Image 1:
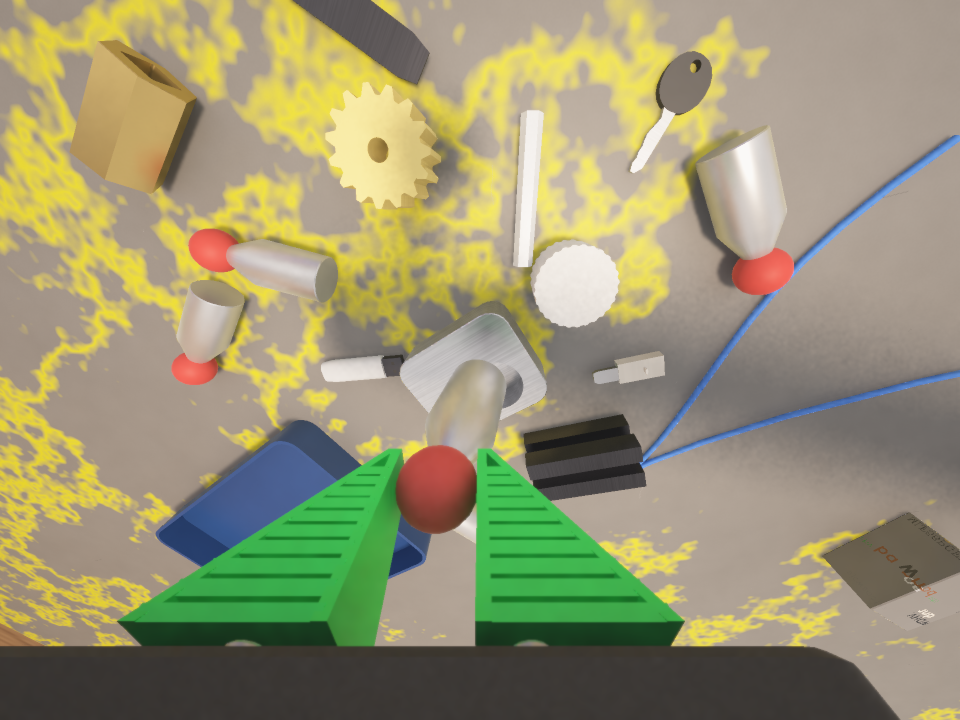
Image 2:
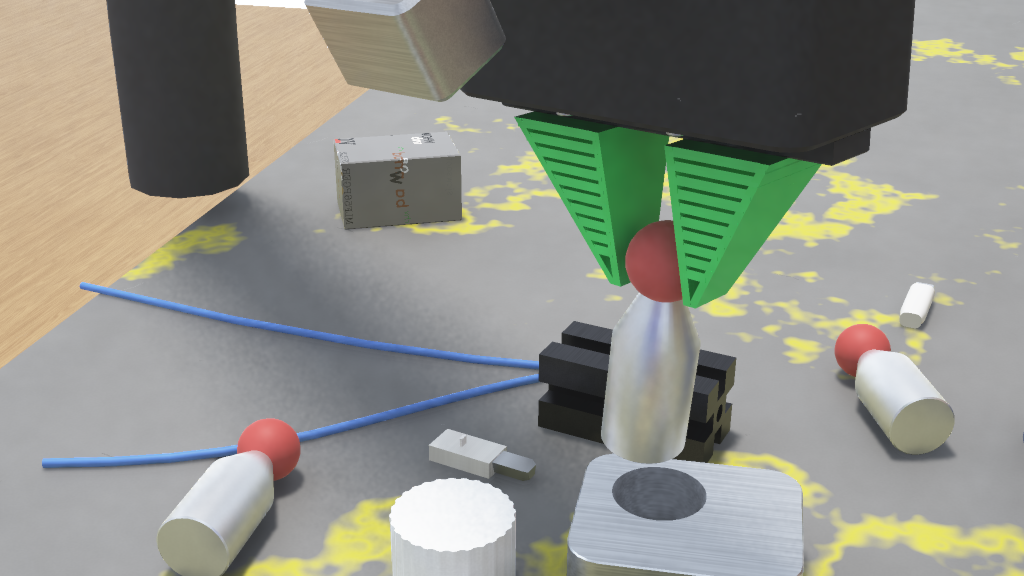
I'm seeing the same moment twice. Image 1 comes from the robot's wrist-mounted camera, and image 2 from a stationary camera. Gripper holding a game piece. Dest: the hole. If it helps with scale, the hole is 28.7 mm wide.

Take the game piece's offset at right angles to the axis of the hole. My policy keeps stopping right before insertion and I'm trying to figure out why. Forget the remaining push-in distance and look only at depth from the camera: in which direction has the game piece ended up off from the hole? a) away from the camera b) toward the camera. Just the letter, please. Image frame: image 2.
b
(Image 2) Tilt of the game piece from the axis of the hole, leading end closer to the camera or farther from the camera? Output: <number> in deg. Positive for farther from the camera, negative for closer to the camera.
5
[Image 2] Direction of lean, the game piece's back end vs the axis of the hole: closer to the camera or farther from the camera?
Closer
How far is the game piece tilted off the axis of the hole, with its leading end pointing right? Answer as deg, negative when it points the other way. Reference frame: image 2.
-4
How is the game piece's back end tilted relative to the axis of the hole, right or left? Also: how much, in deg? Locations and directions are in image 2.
Right, 4 degrees
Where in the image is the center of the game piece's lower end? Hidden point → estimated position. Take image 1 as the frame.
(478, 384)
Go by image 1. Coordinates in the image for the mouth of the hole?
(496, 386)
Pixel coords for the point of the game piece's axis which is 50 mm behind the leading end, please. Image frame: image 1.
(445, 468)
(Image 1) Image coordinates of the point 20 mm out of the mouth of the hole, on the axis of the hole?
(495, 407)
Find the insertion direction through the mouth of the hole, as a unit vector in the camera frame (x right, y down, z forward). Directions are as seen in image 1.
[0.08, -0.43, 0.90]
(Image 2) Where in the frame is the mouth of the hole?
(659, 492)
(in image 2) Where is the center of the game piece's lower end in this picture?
(642, 438)
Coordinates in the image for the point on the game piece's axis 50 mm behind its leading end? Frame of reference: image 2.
(663, 284)
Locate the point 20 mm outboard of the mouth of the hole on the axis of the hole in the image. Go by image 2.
(662, 436)
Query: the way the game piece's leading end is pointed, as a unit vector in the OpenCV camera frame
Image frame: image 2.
[-0.05, 0.85, 0.52]
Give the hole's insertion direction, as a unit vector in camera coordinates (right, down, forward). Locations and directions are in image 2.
[0.00, 0.90, 0.43]
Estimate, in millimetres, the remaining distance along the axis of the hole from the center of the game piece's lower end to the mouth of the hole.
30.6 mm
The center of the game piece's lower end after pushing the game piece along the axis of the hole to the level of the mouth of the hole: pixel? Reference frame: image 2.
(637, 528)
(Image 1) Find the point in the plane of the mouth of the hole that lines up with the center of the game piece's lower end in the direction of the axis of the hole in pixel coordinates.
(483, 354)
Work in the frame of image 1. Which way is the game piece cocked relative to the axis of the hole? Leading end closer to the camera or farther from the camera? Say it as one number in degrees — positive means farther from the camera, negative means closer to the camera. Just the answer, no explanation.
1
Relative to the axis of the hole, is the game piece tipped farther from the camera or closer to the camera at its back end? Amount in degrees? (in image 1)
Closer, 1 degree
